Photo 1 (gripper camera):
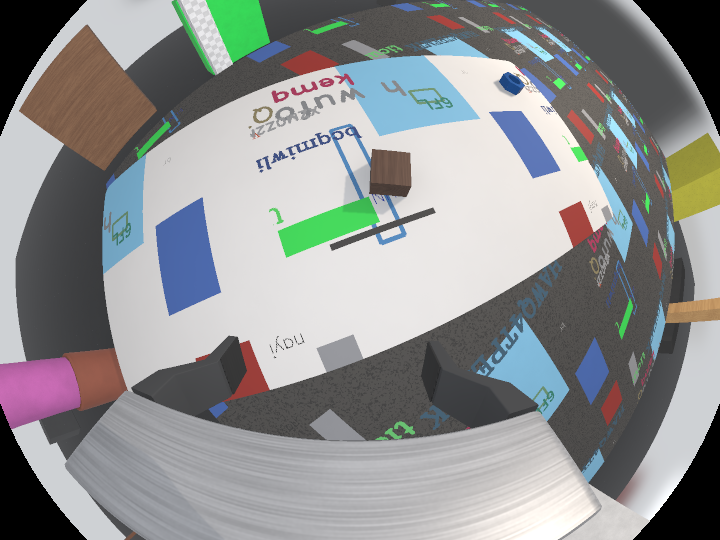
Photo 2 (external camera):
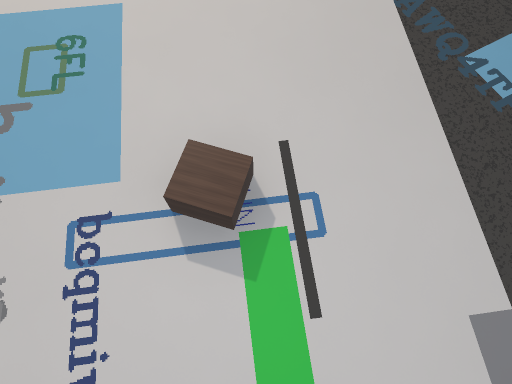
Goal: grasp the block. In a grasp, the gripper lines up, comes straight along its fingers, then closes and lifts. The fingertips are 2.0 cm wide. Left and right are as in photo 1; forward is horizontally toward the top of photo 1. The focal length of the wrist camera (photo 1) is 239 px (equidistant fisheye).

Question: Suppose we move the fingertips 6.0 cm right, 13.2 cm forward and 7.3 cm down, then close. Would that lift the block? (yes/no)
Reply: yes

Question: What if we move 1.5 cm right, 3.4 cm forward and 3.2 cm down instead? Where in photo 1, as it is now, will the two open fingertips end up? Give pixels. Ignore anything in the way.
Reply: (290, 287) and (431, 288)

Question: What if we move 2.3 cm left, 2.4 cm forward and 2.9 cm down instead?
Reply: (229, 301) and (368, 305)
